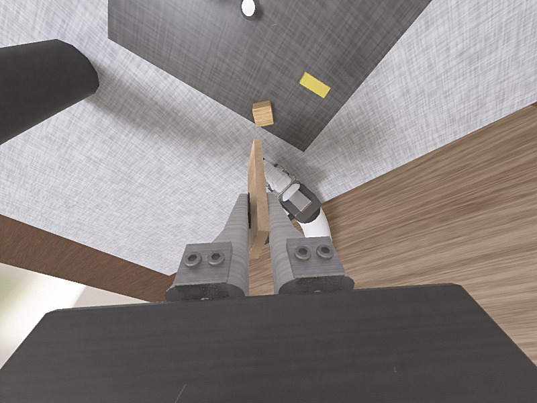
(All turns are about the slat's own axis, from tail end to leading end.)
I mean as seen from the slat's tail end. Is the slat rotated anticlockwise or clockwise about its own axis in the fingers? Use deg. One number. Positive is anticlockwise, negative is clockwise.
-15

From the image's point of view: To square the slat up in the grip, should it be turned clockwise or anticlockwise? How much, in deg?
15° anticlockwise
